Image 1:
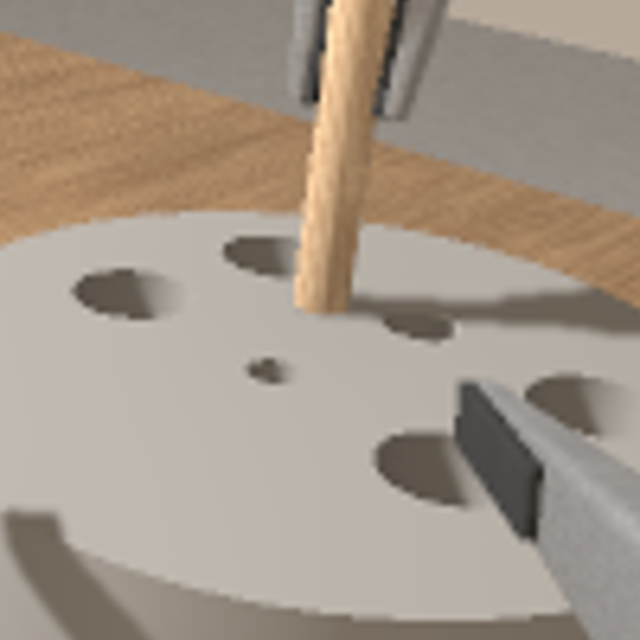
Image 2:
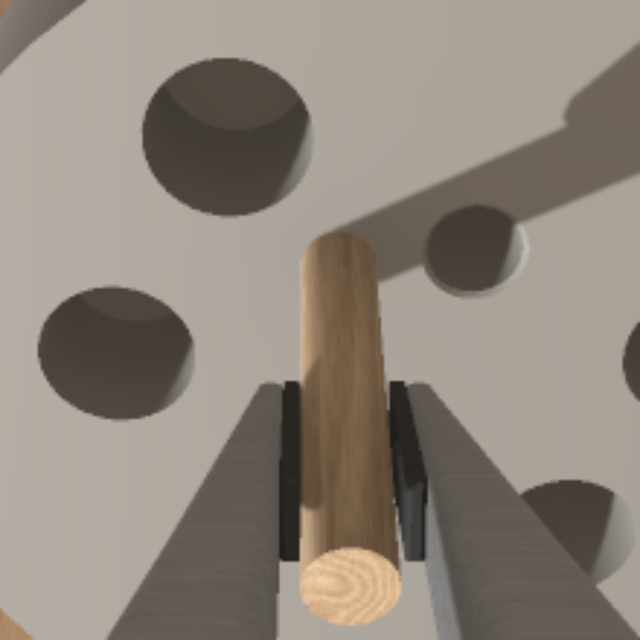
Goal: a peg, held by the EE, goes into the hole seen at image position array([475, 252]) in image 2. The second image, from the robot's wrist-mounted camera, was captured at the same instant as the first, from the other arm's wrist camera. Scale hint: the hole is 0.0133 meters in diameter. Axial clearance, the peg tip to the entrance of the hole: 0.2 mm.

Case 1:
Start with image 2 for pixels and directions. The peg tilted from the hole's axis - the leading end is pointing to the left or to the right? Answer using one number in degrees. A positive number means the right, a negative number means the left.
0.0
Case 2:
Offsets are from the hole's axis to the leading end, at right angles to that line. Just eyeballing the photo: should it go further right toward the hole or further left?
It should go further right.
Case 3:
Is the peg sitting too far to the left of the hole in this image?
Yes
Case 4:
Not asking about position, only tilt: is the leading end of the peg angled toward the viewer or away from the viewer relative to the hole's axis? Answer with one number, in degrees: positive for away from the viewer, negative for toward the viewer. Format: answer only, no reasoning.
0.0
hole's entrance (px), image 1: [421, 323]
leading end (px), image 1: [320, 303]
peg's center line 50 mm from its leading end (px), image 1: [358, 33]
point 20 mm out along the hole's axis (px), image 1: [439, 220]
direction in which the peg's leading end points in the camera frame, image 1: [-0.07, 0.88, 0.46]
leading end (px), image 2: [338, 265]
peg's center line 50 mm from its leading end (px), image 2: [346, 483]
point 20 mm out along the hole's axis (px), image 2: [489, 328]
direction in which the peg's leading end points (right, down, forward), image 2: [0.00, -0.56, 0.83]
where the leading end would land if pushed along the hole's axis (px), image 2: [338, 264]
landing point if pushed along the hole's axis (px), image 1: [320, 304]
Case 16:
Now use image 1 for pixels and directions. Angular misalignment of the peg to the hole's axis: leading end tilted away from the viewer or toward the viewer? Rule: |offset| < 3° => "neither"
neither
